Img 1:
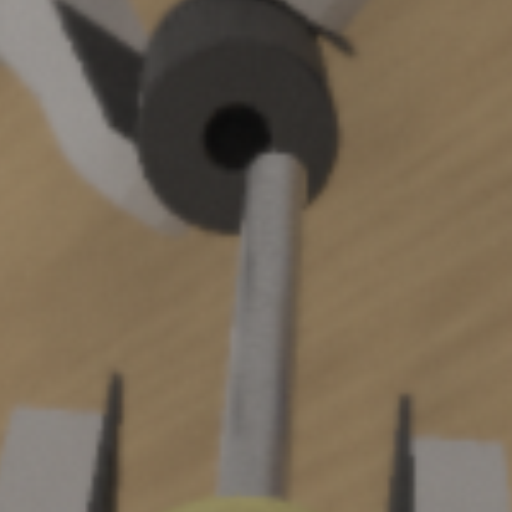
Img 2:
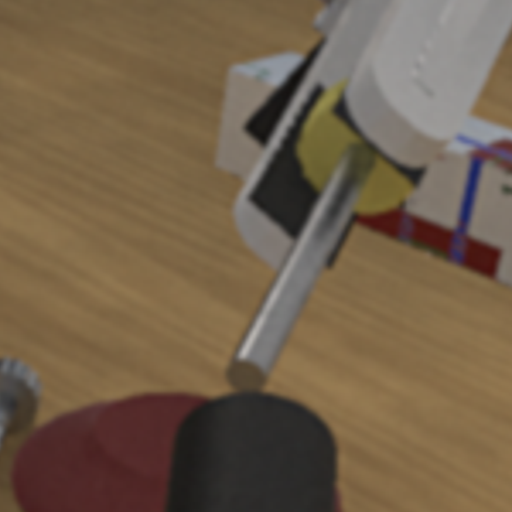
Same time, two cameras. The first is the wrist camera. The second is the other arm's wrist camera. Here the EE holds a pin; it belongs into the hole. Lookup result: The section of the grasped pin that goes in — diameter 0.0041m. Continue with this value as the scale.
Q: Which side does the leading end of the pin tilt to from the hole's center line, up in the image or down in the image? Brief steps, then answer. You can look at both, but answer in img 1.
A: Leading end at [276, 179]
30 mm back along its center line: [258, 427]
If it were straight, that would be at [291, 308]
The difference has a component of 124.5 px down in the image
At about 16.71 px/mm, that's 124.5 / 16.71 = 7.5 mm
Its rear end leans asin(7.5 / 30) = 14° that way, so its leading end points up in the image
=> Up
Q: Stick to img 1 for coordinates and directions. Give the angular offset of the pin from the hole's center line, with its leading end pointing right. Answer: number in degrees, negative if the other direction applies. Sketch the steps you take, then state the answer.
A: Leading end at [276, 179]
30 mm back along its center line: [258, 427]
If it were straight, that would be at [291, 308]
The difference has a component of 32.3 px left
At about 17.59 px/mm, that's 32.3 / 17.59 = 1.8 mm
Its rear end leans asin(1.8 / 30) = 3° that way, so its leading end points right
=> 3
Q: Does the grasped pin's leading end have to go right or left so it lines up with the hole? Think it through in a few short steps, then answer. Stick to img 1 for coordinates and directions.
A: Leading end at [276, 179], hole at [237, 138]
Gap along the axis ≈ 11.8 mm
Pushed straight in, it lands at [272, 139]
Its miss has a component of 34.4 px right
Scale that way ≈ 13.89 px/mm
Offset = 34.4 / 13.89 = 2.5 mm
=> Left
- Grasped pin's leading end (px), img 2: [245, 377]
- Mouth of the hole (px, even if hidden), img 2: [255, 449]
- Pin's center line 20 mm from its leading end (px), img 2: [300, 272]
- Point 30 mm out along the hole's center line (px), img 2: [271, 245]
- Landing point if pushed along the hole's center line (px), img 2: [238, 464]
